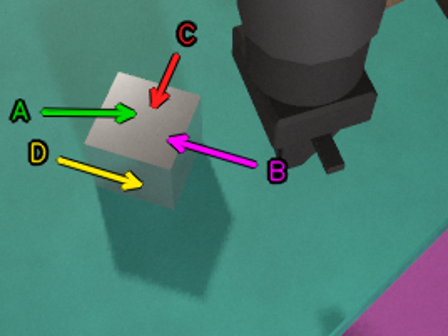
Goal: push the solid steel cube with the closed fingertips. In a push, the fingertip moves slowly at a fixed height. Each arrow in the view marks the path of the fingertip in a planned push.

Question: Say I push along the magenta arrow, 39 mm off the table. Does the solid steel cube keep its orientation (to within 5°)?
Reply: Yes
